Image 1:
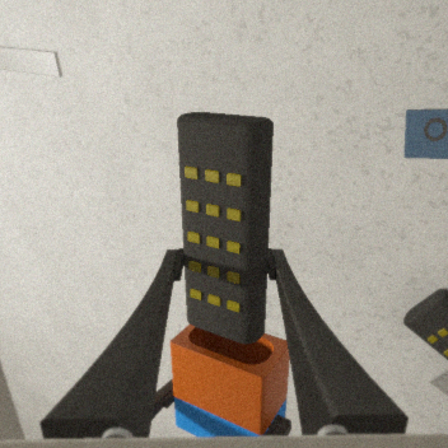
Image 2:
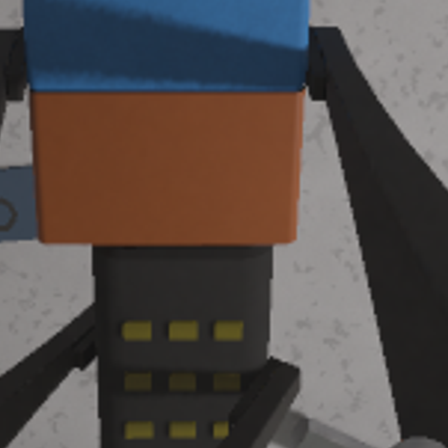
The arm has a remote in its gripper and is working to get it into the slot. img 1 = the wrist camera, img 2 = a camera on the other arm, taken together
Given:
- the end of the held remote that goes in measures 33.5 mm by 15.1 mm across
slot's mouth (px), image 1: x=230, y=341
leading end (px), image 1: x=225, y=326
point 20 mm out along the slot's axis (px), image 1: x=230, y=300
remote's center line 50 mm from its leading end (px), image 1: x=224, y=211
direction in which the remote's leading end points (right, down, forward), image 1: [0.00, 0.91, 0.42]
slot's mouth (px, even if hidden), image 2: x=167, y=203
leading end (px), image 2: x=182, y=228
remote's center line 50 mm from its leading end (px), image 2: x=182, y=434
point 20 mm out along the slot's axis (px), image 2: x=167, y=293
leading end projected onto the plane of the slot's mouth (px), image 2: x=182, y=201
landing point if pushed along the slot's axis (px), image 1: x=225, y=338
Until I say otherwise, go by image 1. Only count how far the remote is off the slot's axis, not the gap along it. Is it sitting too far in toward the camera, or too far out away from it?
Too far out away from it
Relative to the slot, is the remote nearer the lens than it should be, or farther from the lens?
Farther
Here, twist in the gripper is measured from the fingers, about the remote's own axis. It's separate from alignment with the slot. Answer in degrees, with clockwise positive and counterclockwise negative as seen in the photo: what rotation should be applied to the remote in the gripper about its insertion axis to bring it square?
-31.0°
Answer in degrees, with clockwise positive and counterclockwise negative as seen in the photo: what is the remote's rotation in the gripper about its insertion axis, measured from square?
+31.0°
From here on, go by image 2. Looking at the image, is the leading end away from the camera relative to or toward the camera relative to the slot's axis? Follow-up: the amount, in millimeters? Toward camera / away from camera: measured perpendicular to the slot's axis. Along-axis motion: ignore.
away, 1 mm
